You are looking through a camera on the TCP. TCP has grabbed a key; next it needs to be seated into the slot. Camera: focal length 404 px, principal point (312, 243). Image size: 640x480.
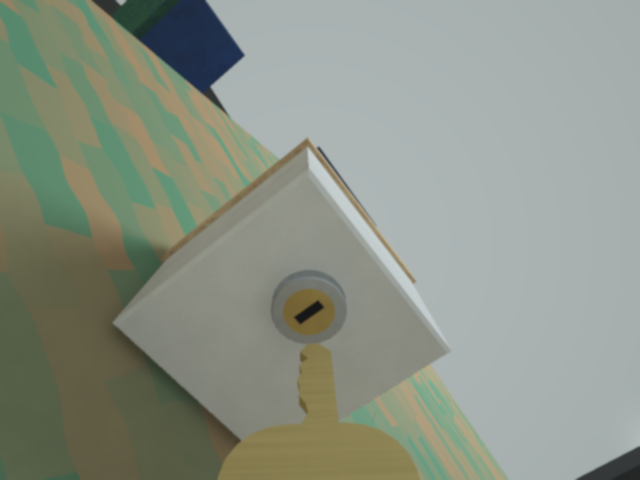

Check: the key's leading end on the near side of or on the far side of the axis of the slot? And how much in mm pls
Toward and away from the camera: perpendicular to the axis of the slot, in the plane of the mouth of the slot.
0.1 mm to the near side

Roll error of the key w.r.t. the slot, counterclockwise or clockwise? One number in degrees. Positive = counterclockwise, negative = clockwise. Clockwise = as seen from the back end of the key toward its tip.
-37

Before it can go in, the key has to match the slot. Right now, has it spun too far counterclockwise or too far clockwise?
clockwise

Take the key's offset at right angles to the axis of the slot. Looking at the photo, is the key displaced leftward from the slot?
No

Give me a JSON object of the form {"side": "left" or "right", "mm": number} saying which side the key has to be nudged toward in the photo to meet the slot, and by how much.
{"side": "left", "mm": 0.7}
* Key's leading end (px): (313, 347)
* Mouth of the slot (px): (309, 312)
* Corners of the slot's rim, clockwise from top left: (293, 317), (318, 299), (324, 307), (300, 324)
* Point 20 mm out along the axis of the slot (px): (310, 359)
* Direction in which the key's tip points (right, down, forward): [-0.02, -0.33, 0.94]

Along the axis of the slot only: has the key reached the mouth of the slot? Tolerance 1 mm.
No
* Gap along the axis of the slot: 15.9 mm
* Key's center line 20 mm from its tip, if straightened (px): (315, 415)
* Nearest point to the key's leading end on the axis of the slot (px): (309, 348)
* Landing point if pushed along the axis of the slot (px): (312, 311)
